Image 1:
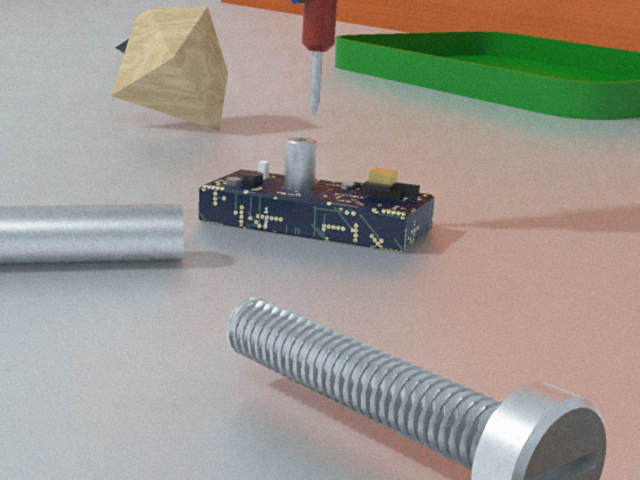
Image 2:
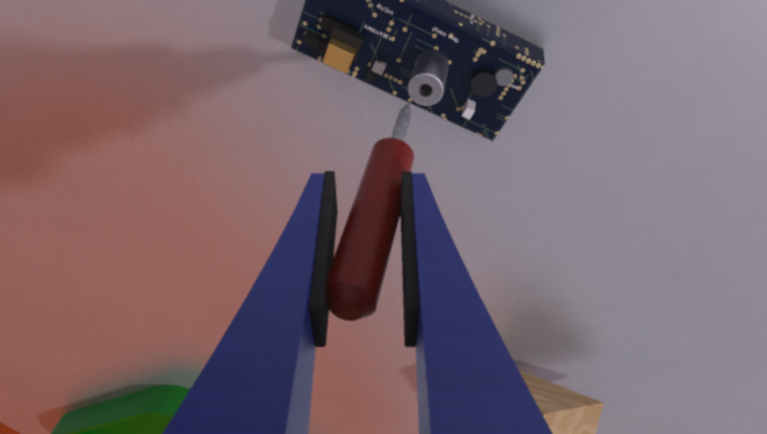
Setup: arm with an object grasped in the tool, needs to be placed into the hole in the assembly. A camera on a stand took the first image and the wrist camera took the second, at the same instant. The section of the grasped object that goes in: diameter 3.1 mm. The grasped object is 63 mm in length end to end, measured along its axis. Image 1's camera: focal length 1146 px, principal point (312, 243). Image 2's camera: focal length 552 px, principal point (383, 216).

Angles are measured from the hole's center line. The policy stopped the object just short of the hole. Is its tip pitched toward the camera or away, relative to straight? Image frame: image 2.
Its tip is pitched toward the camera.
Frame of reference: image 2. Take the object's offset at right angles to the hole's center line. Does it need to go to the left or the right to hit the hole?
right
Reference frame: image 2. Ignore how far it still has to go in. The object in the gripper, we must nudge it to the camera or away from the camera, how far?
To the camera, 0.9 mm.
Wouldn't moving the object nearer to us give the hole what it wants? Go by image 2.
Yes
